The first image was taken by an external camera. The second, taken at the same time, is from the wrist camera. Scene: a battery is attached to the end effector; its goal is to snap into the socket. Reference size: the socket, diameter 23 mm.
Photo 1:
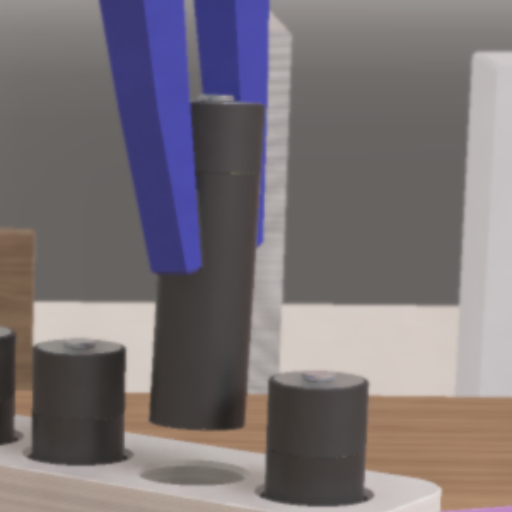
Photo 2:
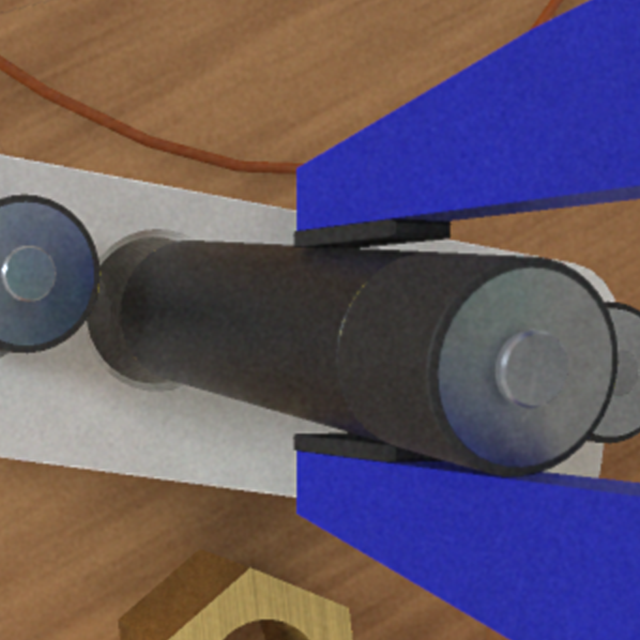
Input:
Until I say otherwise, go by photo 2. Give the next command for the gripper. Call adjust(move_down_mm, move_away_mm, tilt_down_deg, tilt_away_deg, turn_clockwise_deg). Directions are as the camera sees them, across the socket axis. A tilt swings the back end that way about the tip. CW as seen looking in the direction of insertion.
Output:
adjust(-0.2, 0.7, -5, 0, 0)
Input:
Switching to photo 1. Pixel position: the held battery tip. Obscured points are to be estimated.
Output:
(196, 424)
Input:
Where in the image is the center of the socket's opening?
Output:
(192, 472)
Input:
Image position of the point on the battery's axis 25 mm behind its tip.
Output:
(203, 310)
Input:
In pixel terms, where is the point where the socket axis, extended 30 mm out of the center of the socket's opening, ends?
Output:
(196, 338)
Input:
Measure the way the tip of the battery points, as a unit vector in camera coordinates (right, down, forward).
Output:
[-0.04, 0.98, 0.18]
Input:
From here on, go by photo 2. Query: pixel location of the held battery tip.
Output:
(185, 311)
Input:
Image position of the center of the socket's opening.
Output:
(158, 310)
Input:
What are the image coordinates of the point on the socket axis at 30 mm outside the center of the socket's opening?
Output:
(256, 309)
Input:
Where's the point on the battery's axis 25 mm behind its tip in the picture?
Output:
(274, 326)
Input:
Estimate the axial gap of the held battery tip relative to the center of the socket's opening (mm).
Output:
11
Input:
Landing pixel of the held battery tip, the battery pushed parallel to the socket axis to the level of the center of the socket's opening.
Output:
(154, 311)
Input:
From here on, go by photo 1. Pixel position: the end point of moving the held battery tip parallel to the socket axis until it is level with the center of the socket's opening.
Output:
(195, 472)
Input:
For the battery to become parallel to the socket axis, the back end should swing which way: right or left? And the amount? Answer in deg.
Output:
1.8 degrees left
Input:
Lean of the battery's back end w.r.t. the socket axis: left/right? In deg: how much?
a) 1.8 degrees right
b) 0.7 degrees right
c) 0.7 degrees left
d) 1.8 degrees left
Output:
a
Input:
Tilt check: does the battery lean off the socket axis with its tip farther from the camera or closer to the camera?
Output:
Closer
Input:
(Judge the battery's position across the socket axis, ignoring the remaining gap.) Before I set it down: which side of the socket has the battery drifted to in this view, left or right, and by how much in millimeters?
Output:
Right, 1 millimeter
